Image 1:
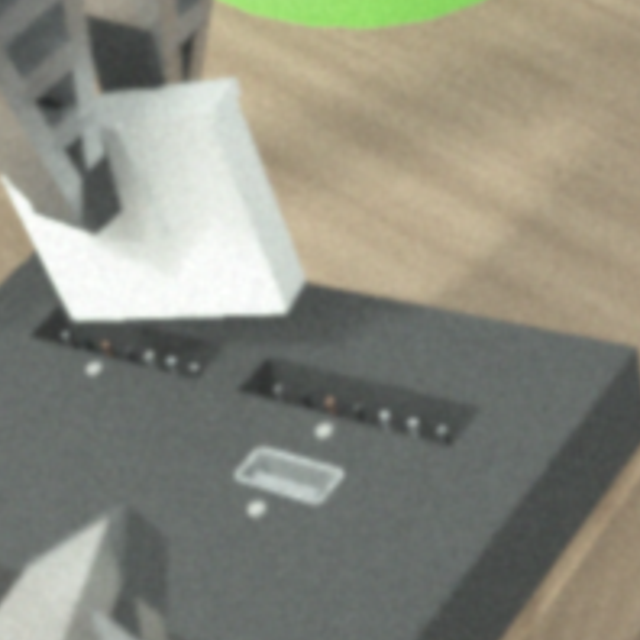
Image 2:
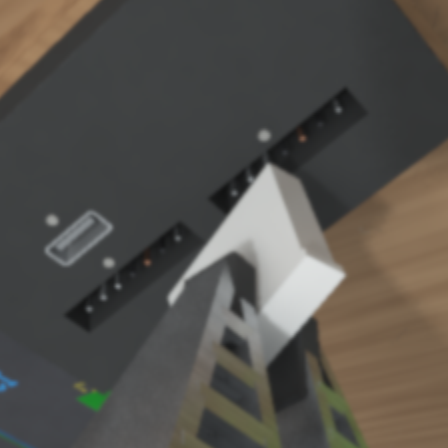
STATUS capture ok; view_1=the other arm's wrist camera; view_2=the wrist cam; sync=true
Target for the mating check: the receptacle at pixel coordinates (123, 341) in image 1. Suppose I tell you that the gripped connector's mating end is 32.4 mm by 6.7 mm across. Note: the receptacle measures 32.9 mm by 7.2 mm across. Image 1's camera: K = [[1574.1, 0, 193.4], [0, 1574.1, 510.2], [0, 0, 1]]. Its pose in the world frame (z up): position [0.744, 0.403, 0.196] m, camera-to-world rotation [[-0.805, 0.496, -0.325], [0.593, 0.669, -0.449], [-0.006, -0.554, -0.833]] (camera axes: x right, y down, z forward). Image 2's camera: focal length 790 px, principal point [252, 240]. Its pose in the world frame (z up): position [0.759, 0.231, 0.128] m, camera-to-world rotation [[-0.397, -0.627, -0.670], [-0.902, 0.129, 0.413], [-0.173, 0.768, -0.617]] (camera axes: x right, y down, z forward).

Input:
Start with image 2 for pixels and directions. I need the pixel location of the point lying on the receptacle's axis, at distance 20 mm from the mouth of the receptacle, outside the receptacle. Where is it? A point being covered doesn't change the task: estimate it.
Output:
[305, 219]
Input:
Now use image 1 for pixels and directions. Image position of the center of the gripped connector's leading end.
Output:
[186, 301]
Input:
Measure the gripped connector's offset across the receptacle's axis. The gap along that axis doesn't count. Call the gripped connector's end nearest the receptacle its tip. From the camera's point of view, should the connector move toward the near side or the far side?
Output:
Toward the far side.
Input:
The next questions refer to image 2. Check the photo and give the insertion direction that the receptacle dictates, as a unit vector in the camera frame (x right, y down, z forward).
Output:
[-0.12, -0.59, 0.80]
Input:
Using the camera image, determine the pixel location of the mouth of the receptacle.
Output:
[286, 156]
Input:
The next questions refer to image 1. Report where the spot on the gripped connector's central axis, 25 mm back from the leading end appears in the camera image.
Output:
[112, 136]
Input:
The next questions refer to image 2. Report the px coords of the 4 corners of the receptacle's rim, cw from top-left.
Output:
[207, 198], [345, 86], [368, 113], [232, 220]
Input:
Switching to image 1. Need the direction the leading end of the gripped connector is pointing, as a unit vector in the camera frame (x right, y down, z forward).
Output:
[0.35, 0.71, 0.61]
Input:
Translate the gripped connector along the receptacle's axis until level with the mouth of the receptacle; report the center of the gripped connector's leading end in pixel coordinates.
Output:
[209, 358]
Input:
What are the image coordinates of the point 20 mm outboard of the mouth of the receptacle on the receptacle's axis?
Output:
[71, 224]
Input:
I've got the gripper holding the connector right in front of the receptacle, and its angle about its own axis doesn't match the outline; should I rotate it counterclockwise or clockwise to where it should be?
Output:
Rotate it 14° clockwise.
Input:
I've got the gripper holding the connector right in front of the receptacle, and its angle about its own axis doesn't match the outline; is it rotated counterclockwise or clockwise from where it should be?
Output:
It's rotated 14° counterclockwise from where it should be.
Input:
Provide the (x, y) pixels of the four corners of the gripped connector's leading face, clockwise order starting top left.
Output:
[96, 289], [306, 280], [286, 314], [74, 320]
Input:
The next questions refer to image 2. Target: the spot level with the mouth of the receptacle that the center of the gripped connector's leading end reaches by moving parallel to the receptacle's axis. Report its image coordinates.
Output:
[226, 208]
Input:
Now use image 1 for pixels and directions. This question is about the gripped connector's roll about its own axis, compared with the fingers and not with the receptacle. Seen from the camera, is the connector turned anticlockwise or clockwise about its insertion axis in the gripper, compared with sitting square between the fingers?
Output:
Anticlockwise
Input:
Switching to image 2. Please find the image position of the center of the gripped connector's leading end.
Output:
[231, 239]
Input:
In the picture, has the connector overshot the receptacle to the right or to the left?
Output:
It has overshot to the left.
